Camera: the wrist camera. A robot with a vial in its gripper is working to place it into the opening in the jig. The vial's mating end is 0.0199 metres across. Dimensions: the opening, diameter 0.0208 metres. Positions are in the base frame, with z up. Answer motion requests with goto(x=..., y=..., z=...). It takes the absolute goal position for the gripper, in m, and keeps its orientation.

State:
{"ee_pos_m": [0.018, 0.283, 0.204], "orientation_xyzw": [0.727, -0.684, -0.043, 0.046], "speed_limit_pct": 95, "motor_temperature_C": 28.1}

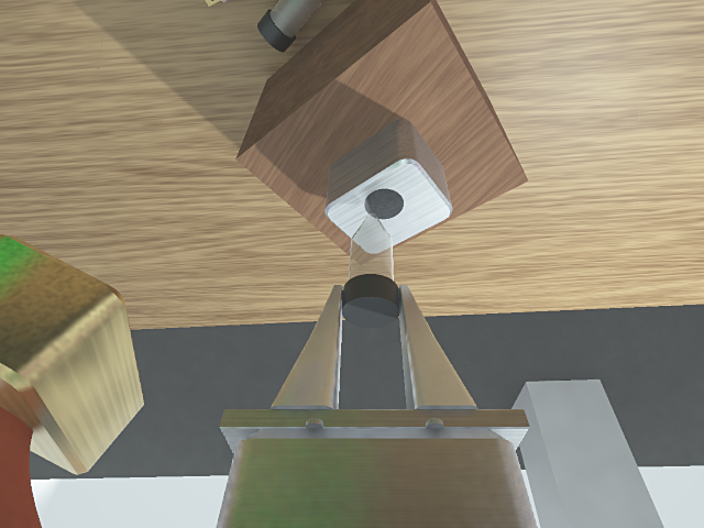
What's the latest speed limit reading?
95%
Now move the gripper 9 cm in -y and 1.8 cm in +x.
goto(x=0.036, y=0.193, z=0.204)
